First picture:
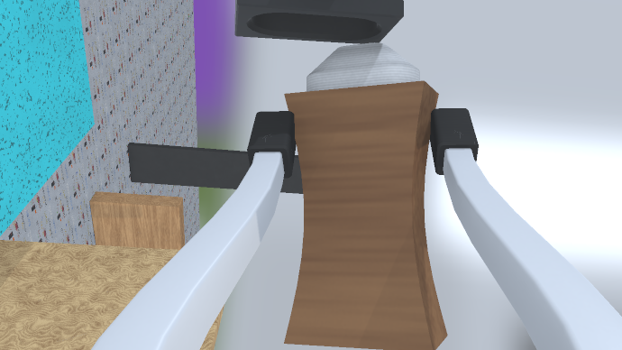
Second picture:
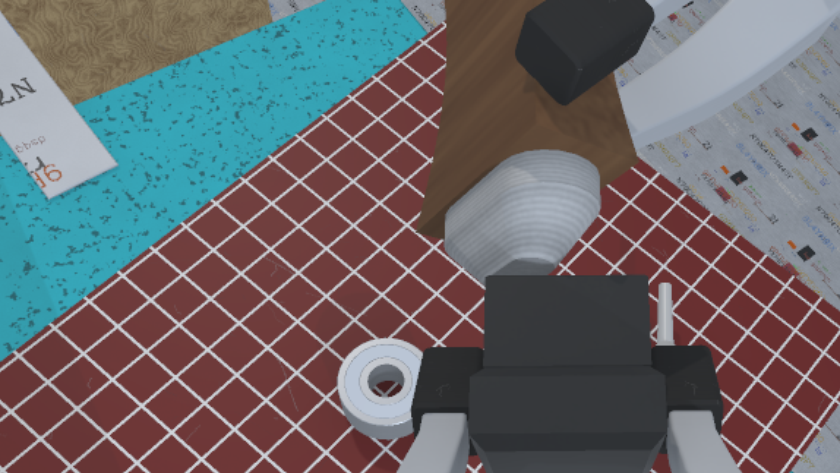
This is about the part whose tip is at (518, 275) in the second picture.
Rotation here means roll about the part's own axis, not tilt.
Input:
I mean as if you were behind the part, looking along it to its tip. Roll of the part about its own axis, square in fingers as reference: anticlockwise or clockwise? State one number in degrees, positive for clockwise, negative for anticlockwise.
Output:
-19
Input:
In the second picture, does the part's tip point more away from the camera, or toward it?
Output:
Toward
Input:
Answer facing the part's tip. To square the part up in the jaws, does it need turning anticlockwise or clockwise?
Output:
Anticlockwise
